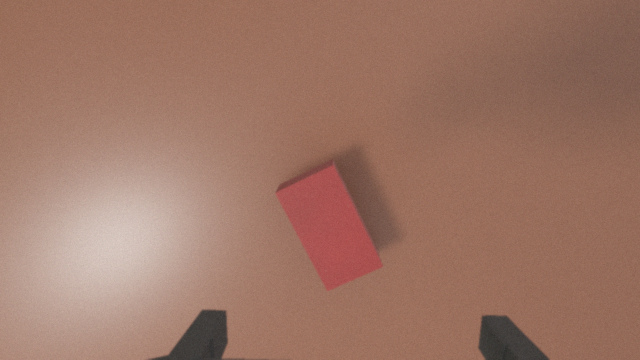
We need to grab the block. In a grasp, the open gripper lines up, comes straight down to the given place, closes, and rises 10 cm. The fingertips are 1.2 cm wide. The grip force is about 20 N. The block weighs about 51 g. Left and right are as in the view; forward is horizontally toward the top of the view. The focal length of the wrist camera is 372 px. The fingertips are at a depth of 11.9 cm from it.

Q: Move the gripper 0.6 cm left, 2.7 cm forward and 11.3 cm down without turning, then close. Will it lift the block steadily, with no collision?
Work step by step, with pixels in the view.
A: Open fingertips: (262, 174) and (396, 176)
Their height above the table: 0.9 cm
Way in: clear.
The fingers overlap it by 1.3 cm from their tips.
They meet a corner or a slope.
That's too steep for friction to hold.
Answer: No.
